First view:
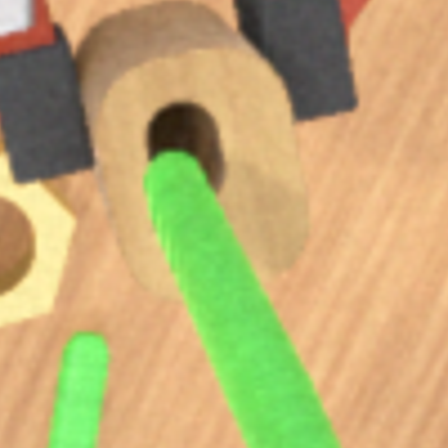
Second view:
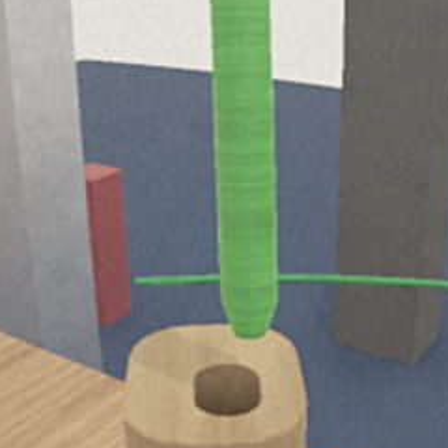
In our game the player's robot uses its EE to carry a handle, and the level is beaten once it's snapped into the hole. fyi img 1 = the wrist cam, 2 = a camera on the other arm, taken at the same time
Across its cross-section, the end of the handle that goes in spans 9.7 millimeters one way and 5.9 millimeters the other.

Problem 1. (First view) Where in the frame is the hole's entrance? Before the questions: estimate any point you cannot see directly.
(185, 154)
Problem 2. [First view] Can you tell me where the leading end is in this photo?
(170, 185)
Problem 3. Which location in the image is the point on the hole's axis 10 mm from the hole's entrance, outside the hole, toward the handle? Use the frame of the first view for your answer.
(197, 175)
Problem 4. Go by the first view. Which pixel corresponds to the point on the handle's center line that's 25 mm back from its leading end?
(212, 274)
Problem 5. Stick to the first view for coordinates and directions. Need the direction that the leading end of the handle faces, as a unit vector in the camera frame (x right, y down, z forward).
[-0.31, -0.38, 0.87]
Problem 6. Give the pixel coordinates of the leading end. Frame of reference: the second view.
(249, 330)
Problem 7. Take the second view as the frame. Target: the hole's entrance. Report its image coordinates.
(227, 388)
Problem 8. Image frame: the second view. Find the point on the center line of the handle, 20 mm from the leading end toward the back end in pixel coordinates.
(244, 151)
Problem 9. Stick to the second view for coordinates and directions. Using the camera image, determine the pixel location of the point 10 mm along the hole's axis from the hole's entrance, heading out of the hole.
(225, 309)
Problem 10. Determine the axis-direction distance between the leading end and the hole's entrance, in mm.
6.9
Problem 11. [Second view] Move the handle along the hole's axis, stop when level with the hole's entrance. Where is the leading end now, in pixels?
(249, 382)
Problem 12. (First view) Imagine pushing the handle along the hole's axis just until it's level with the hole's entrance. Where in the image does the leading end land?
(163, 170)
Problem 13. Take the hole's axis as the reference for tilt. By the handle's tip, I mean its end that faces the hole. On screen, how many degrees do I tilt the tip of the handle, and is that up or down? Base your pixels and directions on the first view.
6°, down
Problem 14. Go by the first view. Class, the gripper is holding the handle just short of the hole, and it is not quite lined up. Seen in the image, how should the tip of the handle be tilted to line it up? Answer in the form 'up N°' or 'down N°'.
down 6°
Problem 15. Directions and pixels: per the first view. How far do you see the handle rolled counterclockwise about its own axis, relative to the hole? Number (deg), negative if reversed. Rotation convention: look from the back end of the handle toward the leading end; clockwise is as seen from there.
1
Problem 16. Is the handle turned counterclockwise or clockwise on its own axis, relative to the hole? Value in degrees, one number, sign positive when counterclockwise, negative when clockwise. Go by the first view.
1
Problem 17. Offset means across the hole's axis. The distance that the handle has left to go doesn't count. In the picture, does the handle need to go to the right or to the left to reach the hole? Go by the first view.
It needs to go to the right.
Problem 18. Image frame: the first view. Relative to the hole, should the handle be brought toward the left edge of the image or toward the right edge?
It should be brought toward the right edge.
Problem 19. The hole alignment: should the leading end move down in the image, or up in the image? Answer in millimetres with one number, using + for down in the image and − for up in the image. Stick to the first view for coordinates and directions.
-1.5
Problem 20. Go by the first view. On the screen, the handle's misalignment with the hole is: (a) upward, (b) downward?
(b) downward
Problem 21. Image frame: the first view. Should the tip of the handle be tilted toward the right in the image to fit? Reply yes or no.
yes
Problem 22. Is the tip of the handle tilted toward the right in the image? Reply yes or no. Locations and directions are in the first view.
no
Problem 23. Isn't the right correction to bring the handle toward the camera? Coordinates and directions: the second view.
Yes
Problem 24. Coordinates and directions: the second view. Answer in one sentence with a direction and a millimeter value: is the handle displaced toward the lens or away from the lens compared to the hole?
It is displaced 1.2 mm away from the lens.
